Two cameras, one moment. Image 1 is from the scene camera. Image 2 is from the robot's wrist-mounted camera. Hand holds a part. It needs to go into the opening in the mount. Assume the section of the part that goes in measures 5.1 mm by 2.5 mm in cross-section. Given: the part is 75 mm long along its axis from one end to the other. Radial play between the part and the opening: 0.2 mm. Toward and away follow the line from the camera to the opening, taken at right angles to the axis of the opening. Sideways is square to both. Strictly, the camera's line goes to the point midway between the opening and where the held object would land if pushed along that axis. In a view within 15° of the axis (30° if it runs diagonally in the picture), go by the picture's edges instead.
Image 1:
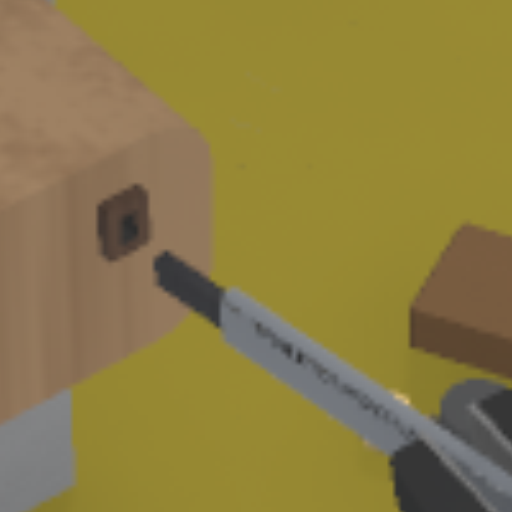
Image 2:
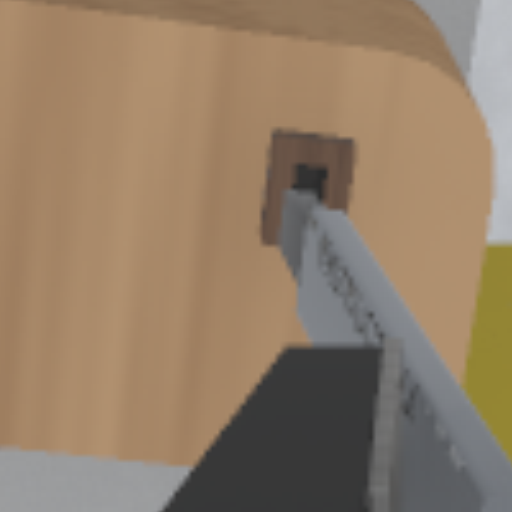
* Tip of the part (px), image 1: (160, 266)
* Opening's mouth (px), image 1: (128, 227)
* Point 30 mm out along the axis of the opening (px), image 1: (253, 340)
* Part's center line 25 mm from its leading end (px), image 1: (281, 349)
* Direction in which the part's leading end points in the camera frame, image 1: [-0.66, -0.41, 0.63]
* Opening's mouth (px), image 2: (308, 195)
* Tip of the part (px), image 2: (295, 219)
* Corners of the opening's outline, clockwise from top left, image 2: (295, 163), (328, 167), (320, 226), (288, 222)
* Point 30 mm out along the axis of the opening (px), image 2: (319, 292)
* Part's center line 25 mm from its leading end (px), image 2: (343, 302)
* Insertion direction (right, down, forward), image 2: [-0.10, -0.37, 0.92]
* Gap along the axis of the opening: 10 mm
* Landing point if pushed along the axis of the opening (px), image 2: (292, 191)
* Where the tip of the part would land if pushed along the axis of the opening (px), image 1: (121, 230)
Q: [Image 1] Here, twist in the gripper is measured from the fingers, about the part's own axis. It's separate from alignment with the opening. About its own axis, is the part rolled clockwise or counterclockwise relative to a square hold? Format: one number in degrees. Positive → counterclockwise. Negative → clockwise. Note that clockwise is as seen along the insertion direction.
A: -9
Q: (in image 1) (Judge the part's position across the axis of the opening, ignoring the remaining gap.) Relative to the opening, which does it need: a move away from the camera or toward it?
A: away
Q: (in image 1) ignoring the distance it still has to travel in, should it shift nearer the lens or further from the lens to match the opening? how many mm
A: further from the lens, 1 mm
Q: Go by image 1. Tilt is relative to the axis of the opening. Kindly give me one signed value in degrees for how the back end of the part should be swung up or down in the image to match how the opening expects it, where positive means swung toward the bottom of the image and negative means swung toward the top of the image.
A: +6°
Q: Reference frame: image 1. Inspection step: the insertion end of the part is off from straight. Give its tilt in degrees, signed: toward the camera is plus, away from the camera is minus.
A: 2°
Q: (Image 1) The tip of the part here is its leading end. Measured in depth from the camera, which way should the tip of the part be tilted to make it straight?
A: Away from the camera
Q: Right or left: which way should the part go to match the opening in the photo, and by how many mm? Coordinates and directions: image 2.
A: Right, 1 mm
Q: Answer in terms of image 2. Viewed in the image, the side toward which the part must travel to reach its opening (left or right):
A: Right
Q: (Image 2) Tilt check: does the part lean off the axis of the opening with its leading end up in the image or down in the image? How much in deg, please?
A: 0°
